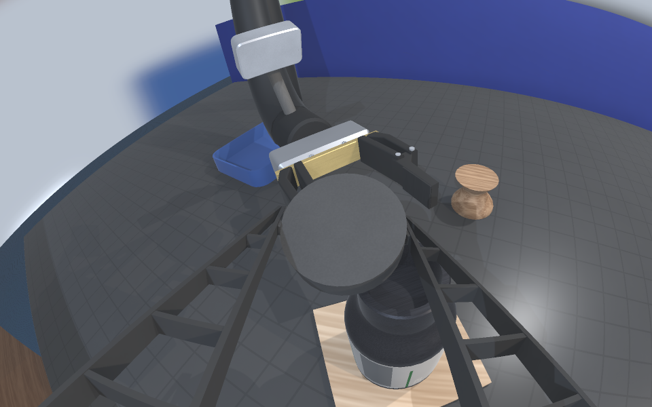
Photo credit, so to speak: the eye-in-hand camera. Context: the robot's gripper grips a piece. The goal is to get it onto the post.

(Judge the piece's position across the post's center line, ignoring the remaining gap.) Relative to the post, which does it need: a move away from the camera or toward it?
toward
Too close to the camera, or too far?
Too far.
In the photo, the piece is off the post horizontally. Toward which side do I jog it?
The right side
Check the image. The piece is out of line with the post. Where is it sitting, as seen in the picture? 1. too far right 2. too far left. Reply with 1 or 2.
2
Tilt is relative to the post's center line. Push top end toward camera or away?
away
